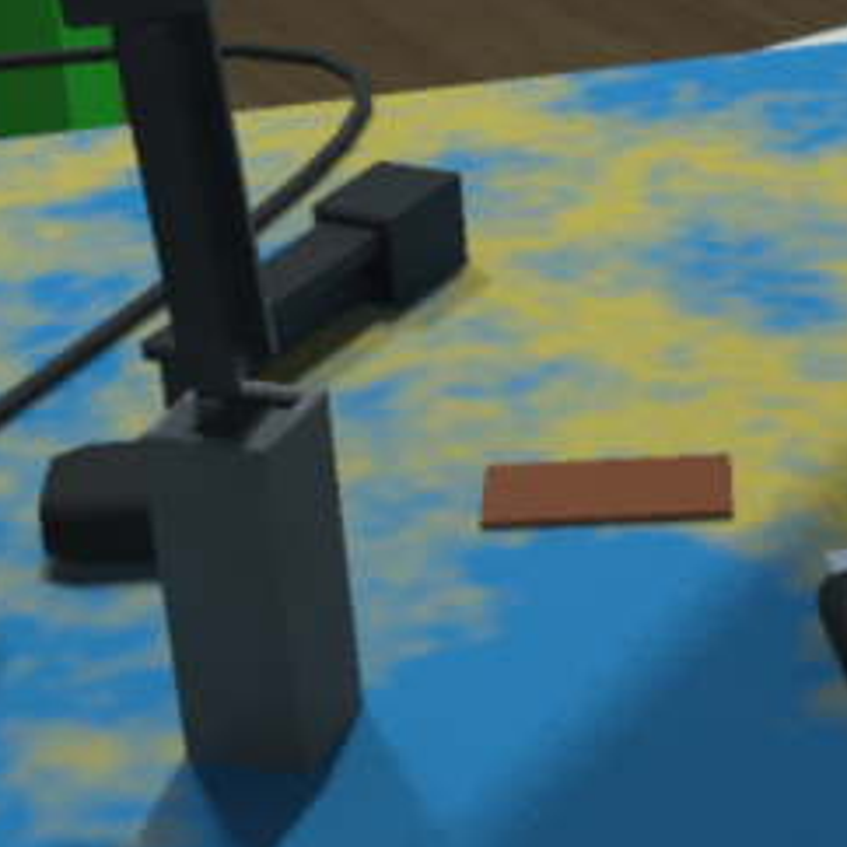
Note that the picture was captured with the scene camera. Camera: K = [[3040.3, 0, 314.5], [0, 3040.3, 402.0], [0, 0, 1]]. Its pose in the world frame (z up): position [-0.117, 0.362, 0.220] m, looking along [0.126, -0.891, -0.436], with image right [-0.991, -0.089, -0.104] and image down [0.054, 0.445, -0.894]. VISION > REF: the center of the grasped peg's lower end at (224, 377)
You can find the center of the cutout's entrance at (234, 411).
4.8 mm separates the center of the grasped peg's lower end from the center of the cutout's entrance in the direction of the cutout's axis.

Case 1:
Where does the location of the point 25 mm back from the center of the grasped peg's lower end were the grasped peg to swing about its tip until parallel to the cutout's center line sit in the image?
(200, 198)

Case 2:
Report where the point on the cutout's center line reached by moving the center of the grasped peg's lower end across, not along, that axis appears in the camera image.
(229, 378)

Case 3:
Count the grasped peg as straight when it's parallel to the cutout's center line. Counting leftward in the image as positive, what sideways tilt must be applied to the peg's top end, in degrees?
-3°

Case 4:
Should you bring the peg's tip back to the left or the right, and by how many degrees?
The left, 3°

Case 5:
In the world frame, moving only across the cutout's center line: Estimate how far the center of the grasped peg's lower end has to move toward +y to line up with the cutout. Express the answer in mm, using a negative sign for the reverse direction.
0

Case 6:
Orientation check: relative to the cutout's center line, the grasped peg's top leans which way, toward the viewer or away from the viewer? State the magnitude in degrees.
4° toward

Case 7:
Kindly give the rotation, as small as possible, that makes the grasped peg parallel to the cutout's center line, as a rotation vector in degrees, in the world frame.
[5, -3, 0]

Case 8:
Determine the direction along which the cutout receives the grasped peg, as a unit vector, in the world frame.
[0.00, 0.00, -1.00]

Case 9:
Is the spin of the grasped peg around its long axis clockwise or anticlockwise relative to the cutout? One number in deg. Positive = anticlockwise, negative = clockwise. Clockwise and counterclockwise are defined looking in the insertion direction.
20
